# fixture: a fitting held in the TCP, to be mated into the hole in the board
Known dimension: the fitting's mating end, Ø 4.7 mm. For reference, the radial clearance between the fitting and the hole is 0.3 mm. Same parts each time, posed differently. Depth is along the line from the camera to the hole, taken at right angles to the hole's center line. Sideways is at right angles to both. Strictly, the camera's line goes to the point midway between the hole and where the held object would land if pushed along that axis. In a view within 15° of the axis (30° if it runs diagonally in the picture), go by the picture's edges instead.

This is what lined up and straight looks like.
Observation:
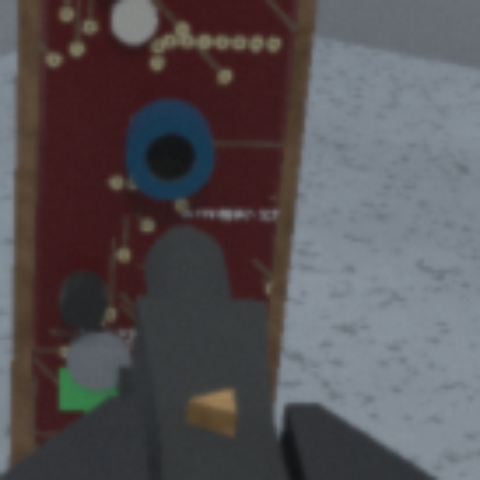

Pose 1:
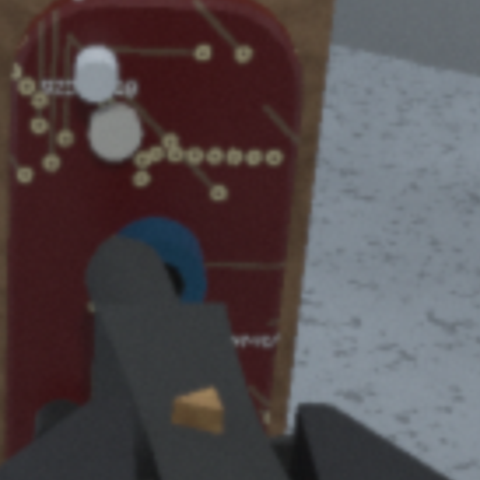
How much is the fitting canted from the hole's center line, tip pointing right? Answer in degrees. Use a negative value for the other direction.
-7
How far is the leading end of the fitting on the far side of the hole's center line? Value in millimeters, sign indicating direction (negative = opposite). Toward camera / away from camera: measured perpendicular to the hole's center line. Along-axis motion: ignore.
-4
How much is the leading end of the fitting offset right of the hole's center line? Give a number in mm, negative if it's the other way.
-4
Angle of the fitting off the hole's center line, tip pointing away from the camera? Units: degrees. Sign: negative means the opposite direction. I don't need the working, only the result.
3
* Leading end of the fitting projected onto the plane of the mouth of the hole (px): (118, 256)
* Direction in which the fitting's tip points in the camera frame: [-0.09, -0.46, 0.89]
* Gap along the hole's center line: 0 mm

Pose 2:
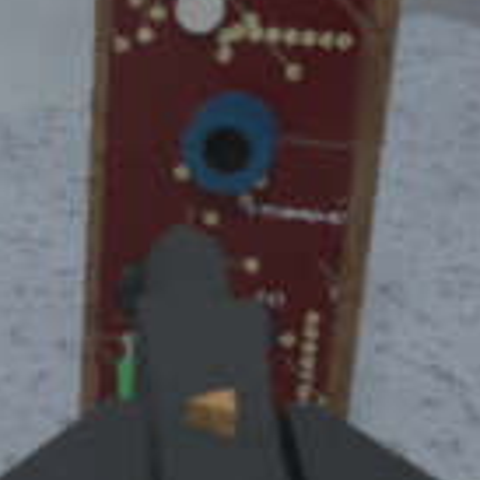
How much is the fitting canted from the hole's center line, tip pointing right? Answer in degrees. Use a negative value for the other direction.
-12
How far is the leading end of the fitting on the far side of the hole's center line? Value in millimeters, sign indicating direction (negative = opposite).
2
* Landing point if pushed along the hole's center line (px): (221, 165)
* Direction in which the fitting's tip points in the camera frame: [0.03, -0.48, 0.88]
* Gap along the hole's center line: 25 mm

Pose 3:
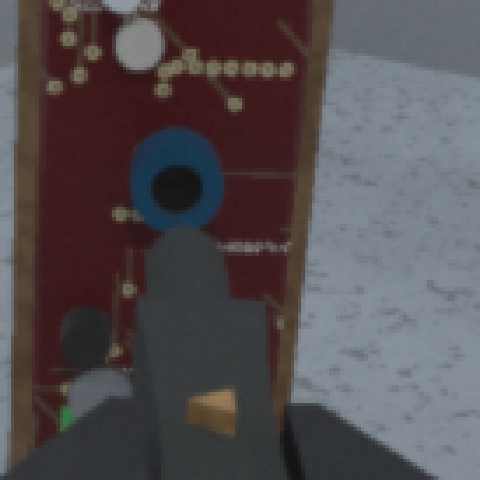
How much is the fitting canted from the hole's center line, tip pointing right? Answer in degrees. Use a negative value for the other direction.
0
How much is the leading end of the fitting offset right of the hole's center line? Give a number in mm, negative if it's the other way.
0
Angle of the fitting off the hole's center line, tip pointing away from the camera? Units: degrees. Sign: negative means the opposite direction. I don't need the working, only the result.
0
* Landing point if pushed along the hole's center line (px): (174, 189)
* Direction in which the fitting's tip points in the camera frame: [0.03, -0.48, 0.88]
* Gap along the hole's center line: 16 mm

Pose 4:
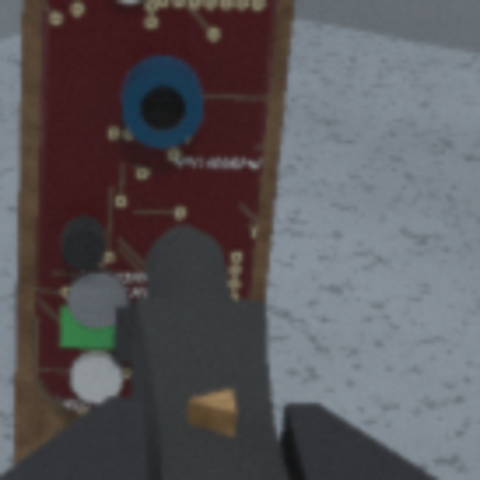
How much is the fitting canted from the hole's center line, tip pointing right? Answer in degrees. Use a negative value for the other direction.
0
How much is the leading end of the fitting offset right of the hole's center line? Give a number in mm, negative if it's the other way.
0
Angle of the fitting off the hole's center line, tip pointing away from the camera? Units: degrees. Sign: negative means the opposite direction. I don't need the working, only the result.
0
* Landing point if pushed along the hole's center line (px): (163, 108)
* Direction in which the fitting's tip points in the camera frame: [0.03, -0.48, 0.88]
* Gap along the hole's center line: 45 mm

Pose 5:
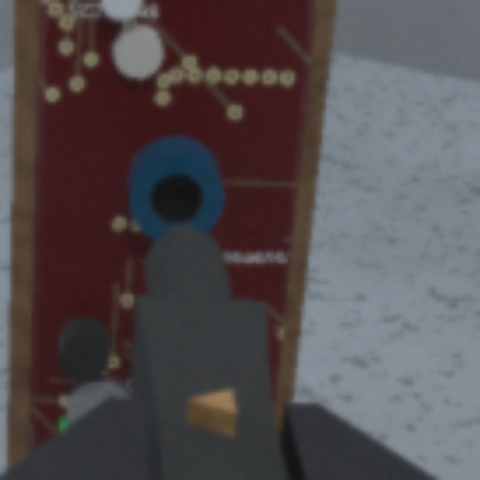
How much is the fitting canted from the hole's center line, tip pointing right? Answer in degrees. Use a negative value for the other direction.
0
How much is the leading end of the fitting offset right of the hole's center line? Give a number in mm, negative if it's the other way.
0
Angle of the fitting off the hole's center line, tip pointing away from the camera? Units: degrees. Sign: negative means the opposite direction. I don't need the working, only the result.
0
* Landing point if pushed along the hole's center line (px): (175, 199)
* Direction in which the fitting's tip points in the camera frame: [0.03, -0.48, 0.88]
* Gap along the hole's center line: 13 mm
